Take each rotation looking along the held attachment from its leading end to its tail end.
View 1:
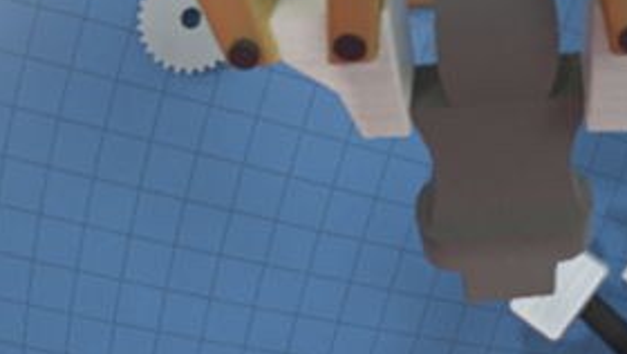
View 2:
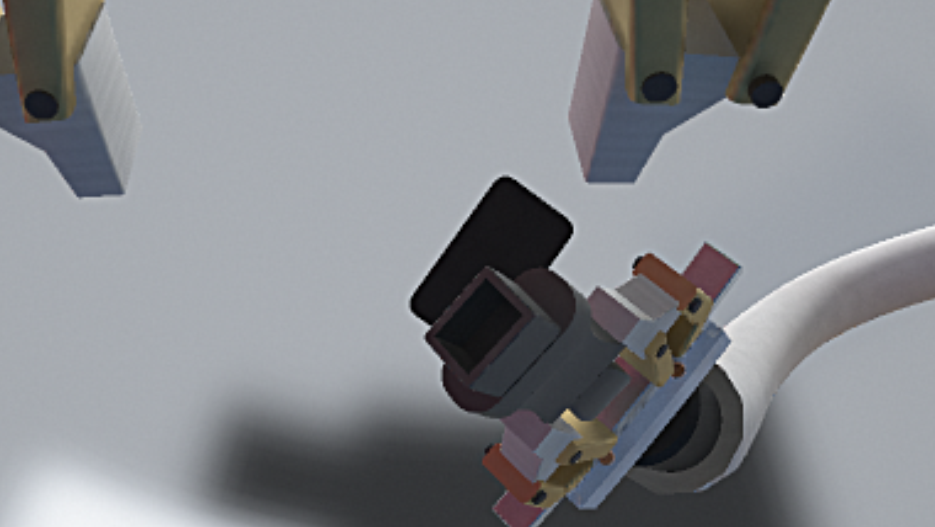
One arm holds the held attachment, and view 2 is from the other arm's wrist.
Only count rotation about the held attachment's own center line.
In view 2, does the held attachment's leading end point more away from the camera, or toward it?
Toward

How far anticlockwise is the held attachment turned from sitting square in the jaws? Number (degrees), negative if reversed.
-5
